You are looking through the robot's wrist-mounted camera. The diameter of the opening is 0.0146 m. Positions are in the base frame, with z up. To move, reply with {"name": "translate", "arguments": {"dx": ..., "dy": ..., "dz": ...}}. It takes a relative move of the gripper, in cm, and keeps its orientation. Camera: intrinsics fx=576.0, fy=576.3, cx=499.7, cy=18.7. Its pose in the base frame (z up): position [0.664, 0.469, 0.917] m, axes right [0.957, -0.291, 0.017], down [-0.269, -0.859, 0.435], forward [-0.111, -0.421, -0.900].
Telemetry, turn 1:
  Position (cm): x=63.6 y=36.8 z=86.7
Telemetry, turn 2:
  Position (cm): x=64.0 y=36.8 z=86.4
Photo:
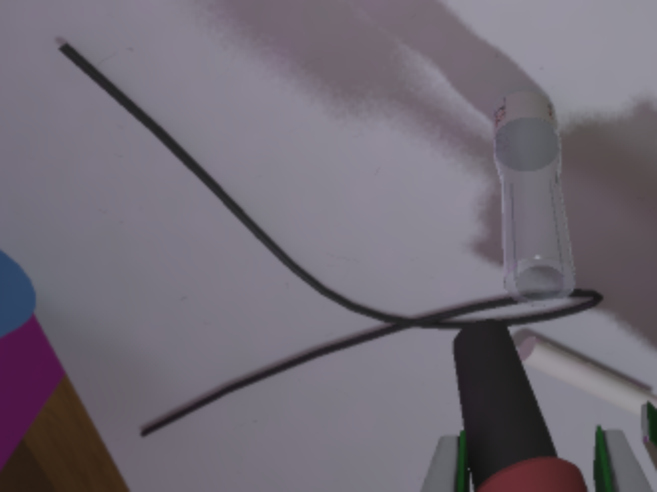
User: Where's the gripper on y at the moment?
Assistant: 36.8
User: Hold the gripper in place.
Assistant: {"name": "translate", "arguments": {"dx": 0.0, "dy": 0.0, "dz": 0.0}}
